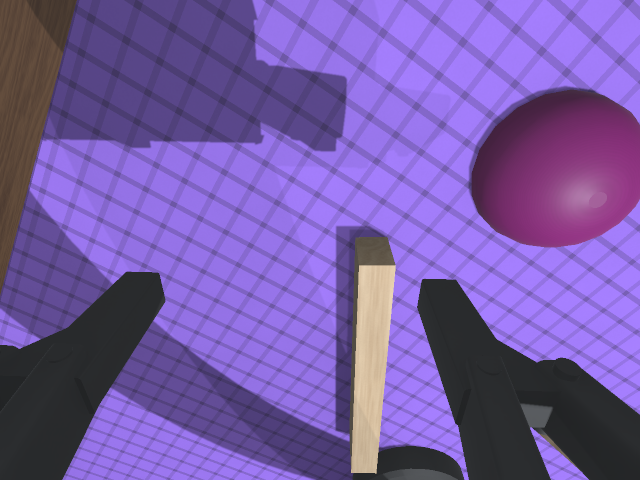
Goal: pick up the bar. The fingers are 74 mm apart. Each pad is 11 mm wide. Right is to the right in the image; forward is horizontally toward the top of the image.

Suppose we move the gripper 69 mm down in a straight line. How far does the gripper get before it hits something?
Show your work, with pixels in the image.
Path of the gripper's tip: [290, 290] to [304, 200]
Height above the table: 90 mm to 21 mm
Nothing is in the way.
Answer: All the way
